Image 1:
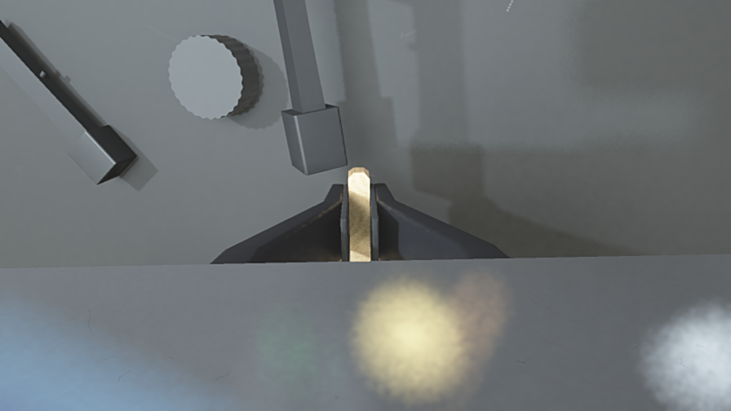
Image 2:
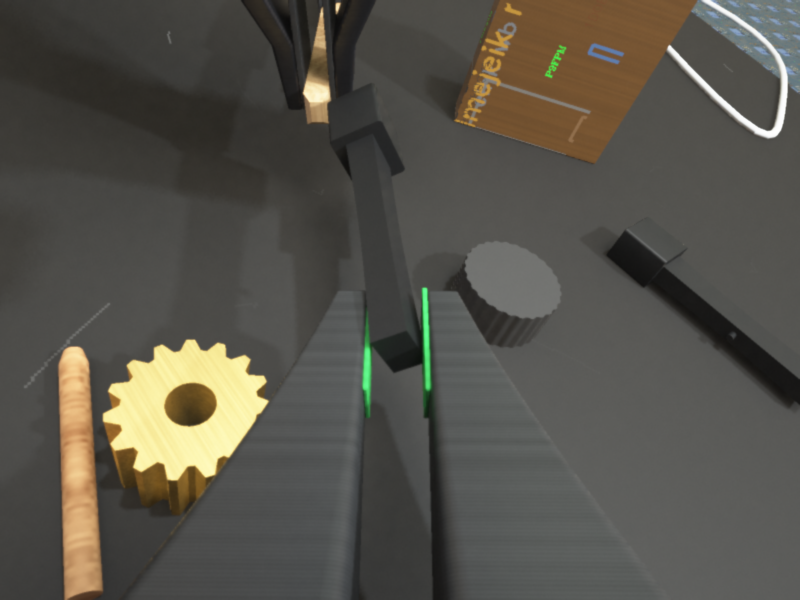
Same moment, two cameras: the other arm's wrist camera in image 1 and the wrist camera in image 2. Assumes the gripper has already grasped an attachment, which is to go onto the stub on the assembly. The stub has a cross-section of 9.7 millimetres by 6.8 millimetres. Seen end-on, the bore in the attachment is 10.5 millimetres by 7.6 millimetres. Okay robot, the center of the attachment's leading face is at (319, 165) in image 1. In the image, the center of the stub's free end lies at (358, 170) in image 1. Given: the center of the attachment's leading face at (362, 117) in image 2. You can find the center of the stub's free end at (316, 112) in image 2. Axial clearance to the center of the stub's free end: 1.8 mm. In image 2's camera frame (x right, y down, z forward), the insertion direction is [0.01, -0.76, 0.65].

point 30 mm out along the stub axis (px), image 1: (357, 76)
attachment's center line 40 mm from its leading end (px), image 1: (295, 37)
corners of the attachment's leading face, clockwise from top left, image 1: (291, 165), (331, 155), (349, 165), (305, 176)
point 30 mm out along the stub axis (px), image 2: (305, 176)
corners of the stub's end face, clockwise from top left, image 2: (309, 102), (321, 102), (324, 122), (312, 122)
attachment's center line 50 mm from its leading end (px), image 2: (381, 239)
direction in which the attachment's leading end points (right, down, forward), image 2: [-0.12, -0.76, 0.64]
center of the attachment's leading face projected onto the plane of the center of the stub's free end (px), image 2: (362, 114)
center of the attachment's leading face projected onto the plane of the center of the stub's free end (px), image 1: (319, 170)
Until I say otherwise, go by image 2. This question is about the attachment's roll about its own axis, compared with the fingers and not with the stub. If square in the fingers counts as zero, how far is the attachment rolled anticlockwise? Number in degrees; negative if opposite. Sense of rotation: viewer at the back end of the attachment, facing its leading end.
+22
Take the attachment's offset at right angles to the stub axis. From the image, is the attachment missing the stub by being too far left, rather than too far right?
No
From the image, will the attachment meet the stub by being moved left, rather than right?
Yes
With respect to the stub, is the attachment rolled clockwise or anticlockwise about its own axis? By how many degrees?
anticlockwise, 22 degrees
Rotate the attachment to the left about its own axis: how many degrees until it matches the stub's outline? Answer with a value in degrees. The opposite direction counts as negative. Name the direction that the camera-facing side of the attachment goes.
-22
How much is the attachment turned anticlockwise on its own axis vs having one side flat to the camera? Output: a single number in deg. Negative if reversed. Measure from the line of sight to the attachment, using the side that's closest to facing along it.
+16
